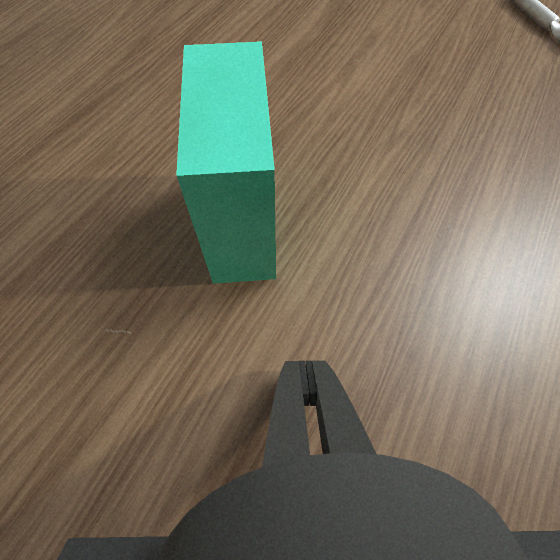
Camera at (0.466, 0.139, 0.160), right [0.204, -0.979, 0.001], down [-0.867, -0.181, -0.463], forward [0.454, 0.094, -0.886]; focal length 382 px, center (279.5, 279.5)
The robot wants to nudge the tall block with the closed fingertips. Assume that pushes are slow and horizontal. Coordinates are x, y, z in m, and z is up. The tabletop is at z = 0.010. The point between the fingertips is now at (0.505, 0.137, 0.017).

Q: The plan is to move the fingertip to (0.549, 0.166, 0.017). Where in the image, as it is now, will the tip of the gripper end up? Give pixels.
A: (257, 254)

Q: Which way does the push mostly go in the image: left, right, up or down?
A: up

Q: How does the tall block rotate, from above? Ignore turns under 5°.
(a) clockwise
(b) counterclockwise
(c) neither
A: c
